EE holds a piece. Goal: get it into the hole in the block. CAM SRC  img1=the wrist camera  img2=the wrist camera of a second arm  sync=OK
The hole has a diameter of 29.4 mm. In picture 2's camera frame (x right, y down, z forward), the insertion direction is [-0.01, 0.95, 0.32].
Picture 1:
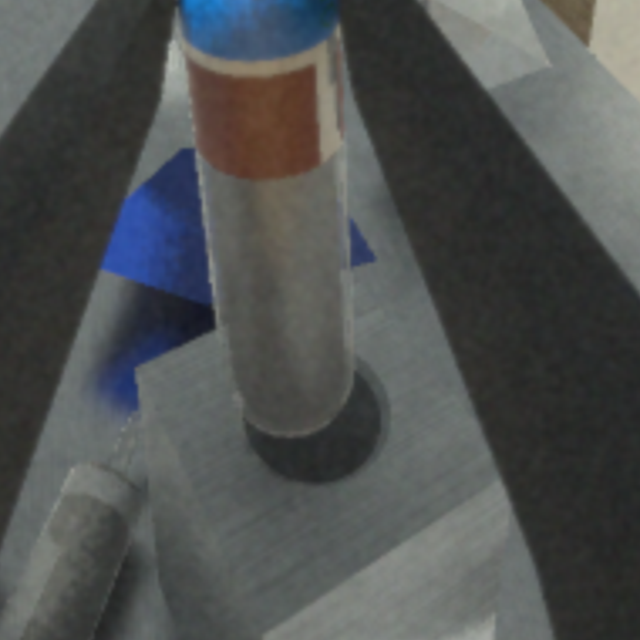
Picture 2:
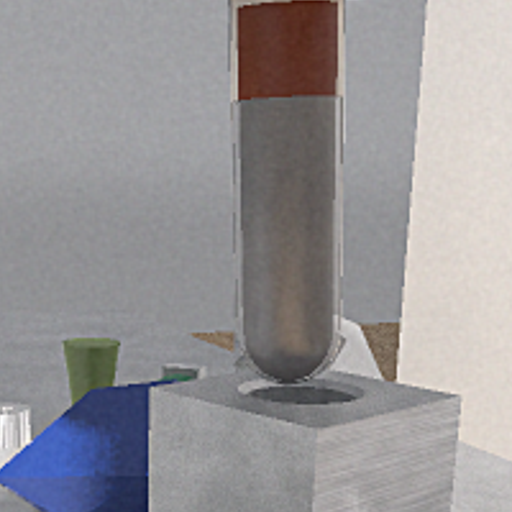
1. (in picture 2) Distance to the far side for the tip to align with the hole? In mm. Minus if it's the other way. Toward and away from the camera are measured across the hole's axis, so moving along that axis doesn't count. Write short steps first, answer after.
Picture 2: tip at (288, 382), hole at (301, 390)
Picture 1: tip at (291, 405), hole at (311, 407)
Let g be the gap along the axis, d the offset away from picture 2's camera, and s the offset to the right in picture 2
s ≈ -3.5 mm
In picture 2 it looks 1.8 mm out along the axis: 0.98 g + 0.21 d = 1.8
In picture 1 it looks 0.1 mm out along the axis: 0.6 g + 0.77 d - 0.22 s = 0.1
Solving: g = 2.4 mm, d = -2.8 mm
So: 2.8
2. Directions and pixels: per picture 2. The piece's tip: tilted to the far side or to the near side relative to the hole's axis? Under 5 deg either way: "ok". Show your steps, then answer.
If it were straight, the piece would be seen about 78° from end-on
It's seen about 79° from end-on
Its top leans 79 - 78 = 1° to the far side, so its tip points to the near side
So: ok
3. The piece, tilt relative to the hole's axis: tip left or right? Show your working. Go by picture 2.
Tip at (288, 382)
50 mm back along its center line: (287, 183)
If it were straight, that would be at (298, 183)
The difference has a component of 11.1 px left
At about 4.07 px/mm, that's 11.1 / 4.07 = 2.7 mm
Its top leans asin(2.7 / 50) = 3° that way, so its tip points right
So: Right
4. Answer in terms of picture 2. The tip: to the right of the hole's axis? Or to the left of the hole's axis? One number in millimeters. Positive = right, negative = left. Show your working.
Tip at (288, 382), hole at (301, 390)
Gap along the axis ≈ 2.4 mm
Pushed straight in, it lands at (287, 391)
Its miss has a component of 13.3 px left
Scale that way ≈ 3.83 px/mm
Offset = 13.3 / 3.83 = 3.5 mm
So: -3.5
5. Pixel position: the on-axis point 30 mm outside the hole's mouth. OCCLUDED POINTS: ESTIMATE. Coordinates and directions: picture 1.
(311, 301)
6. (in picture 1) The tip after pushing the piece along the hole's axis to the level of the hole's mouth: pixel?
(292, 413)
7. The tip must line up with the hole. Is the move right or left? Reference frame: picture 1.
Right
